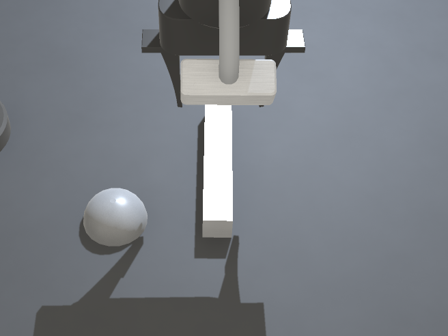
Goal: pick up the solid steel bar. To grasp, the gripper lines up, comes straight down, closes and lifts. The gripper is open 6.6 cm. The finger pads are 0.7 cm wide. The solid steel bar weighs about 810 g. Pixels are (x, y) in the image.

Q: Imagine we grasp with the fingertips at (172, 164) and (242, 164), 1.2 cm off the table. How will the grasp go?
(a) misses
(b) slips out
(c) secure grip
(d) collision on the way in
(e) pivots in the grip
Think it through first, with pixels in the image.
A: Way in: clear.
The fingers overlap it by 1.4 cm from their tips.
Width at the pads: 2.6 cm
Once gripped, the pads press on it head-on.
Weight: about 810 g
Center of mass: (217, 163), 0.1 cm horizontally from the middle of where it's gripped
The pads can hold that.
Answer: c
